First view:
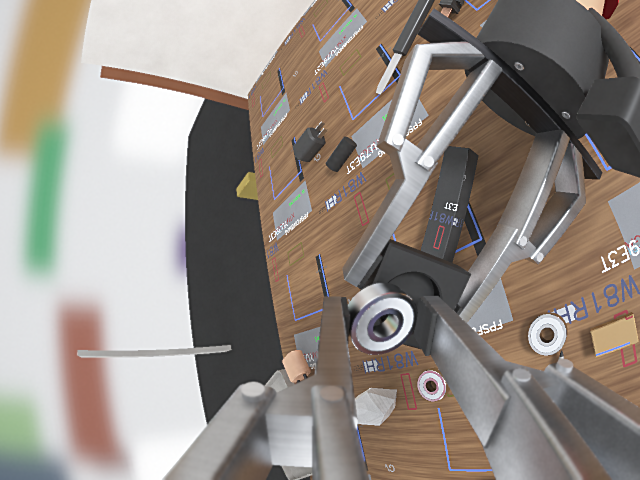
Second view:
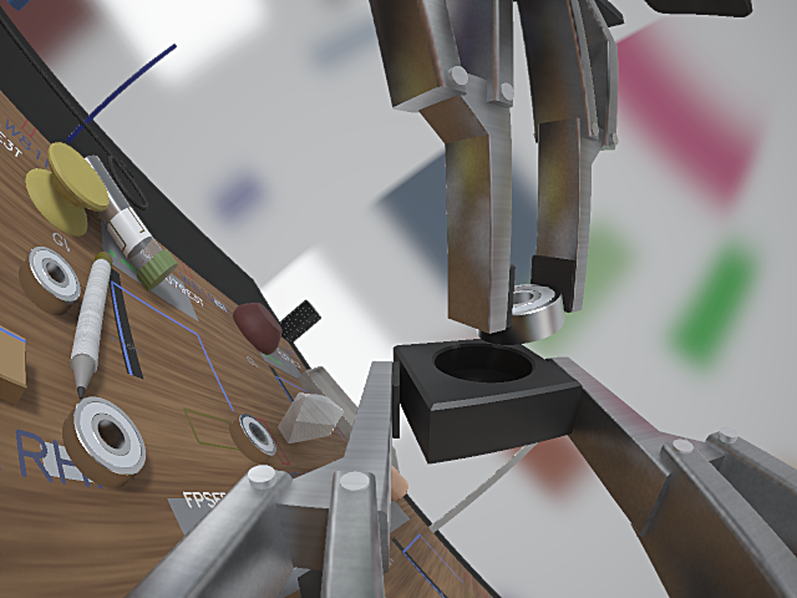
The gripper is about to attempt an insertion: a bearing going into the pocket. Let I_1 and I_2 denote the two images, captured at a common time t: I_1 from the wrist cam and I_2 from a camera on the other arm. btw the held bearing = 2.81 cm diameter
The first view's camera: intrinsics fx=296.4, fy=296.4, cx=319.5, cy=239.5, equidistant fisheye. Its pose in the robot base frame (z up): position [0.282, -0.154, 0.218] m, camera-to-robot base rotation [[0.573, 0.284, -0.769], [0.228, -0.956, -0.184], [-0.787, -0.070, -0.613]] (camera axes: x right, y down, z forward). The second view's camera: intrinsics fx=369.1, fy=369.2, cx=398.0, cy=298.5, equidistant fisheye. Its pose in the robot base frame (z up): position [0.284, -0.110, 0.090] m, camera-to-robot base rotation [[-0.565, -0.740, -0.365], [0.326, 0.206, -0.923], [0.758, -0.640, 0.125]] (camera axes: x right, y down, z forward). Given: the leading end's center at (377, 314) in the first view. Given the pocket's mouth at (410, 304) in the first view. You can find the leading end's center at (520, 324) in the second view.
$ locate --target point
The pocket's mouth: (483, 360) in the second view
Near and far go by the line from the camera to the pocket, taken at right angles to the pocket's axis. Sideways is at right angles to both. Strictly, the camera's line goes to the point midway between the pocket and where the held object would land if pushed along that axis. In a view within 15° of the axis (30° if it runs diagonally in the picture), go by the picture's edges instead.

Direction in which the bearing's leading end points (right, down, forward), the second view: [0.25, 0.94, 0.25]
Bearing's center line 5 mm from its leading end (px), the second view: (518, 309)

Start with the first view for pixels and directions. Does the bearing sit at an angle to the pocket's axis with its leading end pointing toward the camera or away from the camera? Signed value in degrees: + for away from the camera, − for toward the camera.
-12
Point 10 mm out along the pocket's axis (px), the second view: (486, 327)

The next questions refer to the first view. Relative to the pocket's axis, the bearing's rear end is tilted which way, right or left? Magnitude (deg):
Right, 9 deg
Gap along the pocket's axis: 8.0 mm
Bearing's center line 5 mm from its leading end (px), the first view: (382, 320)
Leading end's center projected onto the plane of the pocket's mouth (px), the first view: (374, 306)
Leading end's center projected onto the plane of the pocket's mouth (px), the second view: (518, 348)

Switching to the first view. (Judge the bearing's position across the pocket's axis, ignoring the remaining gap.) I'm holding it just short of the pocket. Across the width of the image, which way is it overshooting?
To the left.

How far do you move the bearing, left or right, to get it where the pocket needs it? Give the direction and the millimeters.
14.1 mm right
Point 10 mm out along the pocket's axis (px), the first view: (416, 314)

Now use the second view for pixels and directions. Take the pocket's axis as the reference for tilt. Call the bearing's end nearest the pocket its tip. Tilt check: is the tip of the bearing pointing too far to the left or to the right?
right

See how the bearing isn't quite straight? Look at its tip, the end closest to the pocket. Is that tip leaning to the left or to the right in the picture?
Right

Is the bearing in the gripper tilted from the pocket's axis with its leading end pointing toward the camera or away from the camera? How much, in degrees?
Away, 7 deg

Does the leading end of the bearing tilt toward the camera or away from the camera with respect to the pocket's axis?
Away
